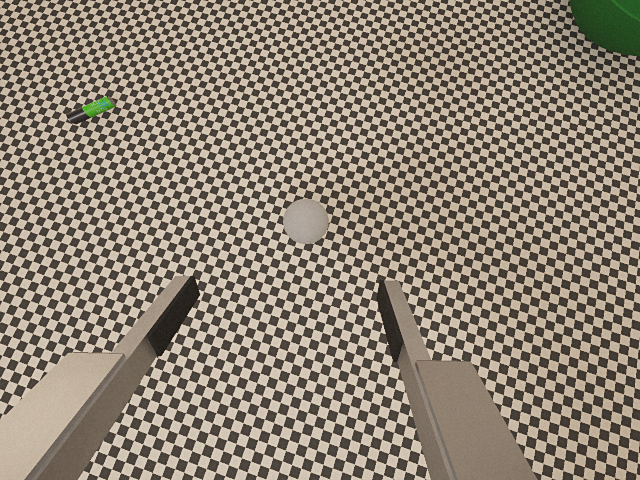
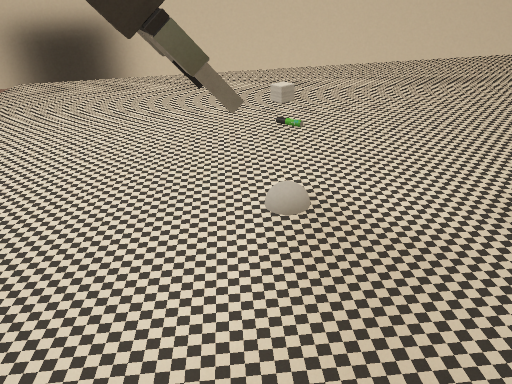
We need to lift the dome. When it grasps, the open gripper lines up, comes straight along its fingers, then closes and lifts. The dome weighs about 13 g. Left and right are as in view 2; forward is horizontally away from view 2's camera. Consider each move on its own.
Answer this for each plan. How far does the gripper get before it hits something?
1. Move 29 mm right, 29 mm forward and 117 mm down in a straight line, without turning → About 117 mm
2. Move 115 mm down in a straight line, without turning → About 110 mm
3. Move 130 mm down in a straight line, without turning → About 109 mm
